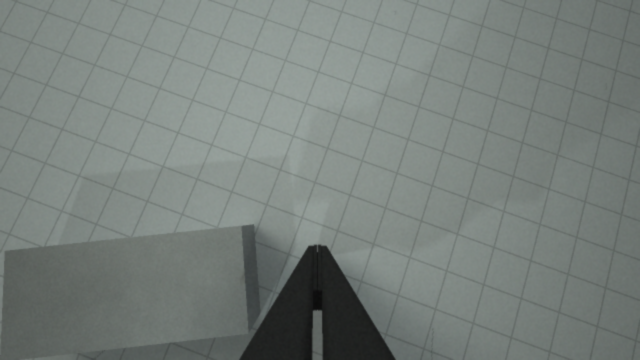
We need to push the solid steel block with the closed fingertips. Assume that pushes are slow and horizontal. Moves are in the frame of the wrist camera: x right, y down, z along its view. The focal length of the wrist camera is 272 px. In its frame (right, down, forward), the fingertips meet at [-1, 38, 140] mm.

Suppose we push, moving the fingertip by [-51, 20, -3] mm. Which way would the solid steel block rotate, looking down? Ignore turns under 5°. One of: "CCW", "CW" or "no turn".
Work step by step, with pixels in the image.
The push goes from [317, 254] to [215, 295].
In the image, it goes mostly left.
The center of mass is at [142, 284]. Projected to the push's height, it's at [149, 281].
The push's line passes below the center of mass.
Pushing left, below the center of mass, turns it clockwise.
Answer: CW
